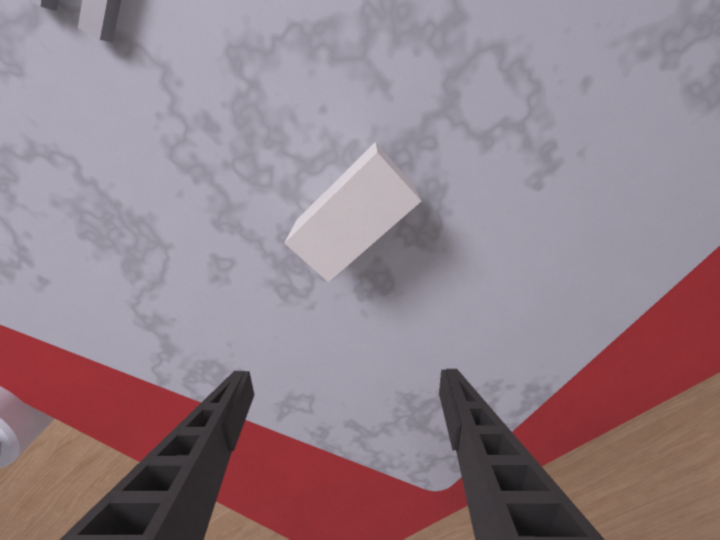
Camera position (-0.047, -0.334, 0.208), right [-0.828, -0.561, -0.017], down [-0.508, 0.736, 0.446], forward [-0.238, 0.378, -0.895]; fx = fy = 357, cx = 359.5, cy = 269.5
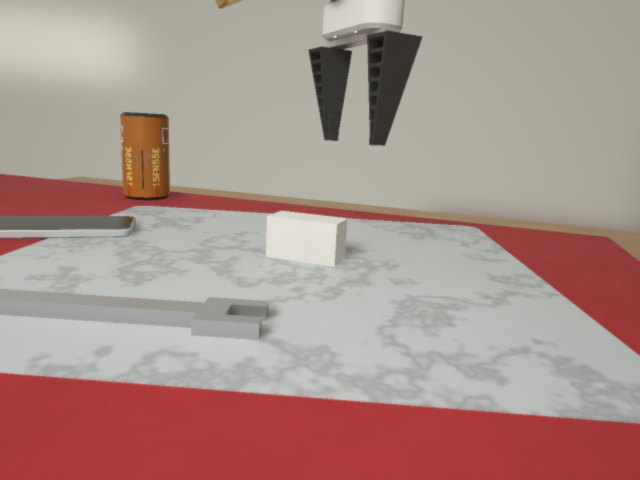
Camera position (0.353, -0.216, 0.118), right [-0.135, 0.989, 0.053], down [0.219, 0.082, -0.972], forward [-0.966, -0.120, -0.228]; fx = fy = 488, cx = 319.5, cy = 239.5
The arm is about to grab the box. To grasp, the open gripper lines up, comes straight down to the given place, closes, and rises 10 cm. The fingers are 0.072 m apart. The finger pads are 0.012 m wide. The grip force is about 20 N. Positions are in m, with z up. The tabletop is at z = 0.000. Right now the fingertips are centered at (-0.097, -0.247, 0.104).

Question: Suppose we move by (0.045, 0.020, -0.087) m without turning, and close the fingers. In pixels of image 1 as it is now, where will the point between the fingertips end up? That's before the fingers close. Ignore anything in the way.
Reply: (270, 263)

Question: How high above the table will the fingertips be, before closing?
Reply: 0.018 m

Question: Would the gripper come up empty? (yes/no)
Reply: yes
